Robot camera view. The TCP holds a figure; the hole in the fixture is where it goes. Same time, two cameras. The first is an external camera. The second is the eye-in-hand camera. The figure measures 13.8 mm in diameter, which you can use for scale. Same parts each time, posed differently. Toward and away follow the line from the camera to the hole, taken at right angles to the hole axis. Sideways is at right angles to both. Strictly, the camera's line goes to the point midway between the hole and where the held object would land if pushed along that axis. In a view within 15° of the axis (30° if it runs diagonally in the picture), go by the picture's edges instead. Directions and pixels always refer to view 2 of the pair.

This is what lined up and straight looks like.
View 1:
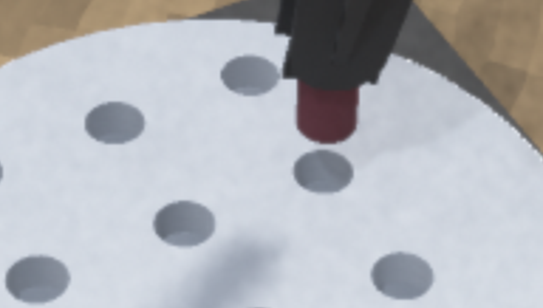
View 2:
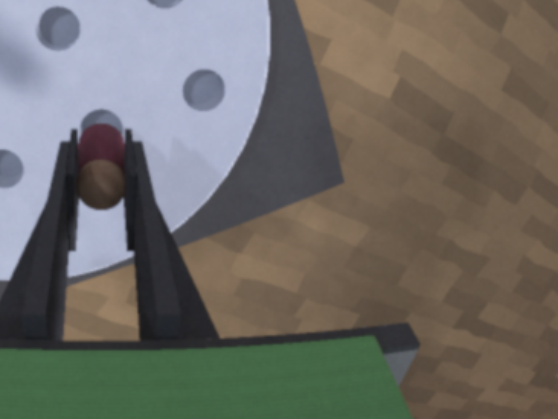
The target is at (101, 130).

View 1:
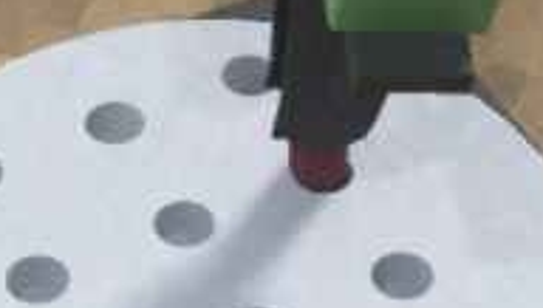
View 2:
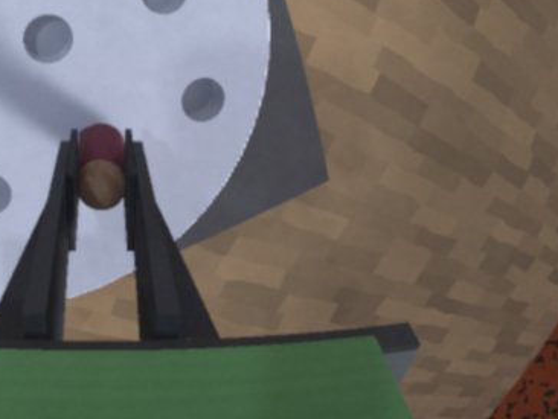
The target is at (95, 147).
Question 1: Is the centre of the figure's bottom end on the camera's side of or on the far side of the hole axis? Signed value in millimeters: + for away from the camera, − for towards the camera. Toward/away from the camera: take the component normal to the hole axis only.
-0.4

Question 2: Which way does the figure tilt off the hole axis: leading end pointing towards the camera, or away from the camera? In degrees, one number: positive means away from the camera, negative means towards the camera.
5.8

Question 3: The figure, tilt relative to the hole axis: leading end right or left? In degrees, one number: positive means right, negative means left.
7.5
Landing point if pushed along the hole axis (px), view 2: (100, 143)
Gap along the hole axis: 1.2 mm

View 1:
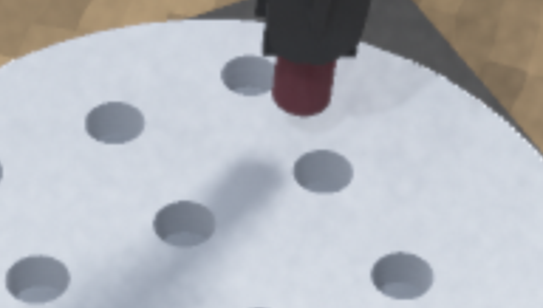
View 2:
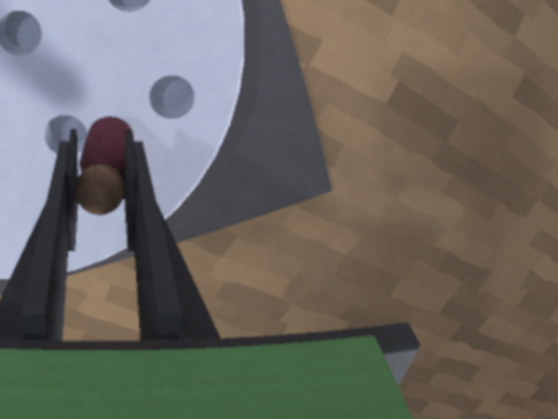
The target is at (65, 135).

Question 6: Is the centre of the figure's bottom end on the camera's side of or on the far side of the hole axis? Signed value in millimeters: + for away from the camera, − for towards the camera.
-7.4

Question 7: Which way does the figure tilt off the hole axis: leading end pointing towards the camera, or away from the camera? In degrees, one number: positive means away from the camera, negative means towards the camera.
-3.5

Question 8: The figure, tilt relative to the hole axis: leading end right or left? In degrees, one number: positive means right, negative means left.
0.7
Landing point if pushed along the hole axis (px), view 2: (112, 125)
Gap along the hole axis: 9.8 mm

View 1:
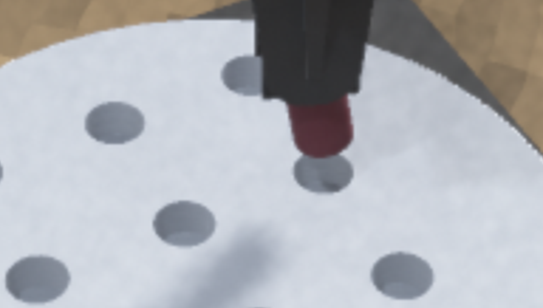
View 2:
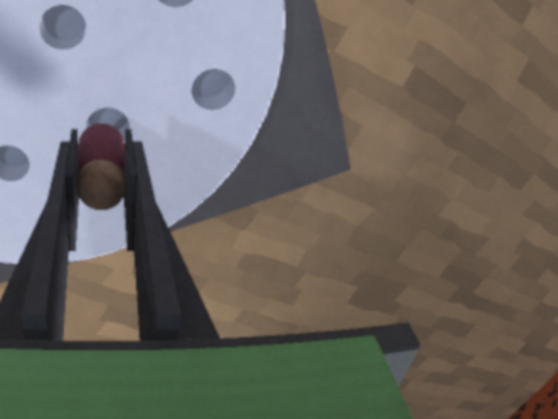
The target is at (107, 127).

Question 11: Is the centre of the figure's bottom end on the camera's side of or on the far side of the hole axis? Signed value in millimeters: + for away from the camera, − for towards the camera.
-0.6

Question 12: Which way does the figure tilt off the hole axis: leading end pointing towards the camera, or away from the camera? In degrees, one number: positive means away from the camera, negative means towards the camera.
9.8

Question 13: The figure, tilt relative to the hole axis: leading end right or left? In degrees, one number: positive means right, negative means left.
-0.6
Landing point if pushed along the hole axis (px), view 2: (101, 125)
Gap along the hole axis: 13.2 mm
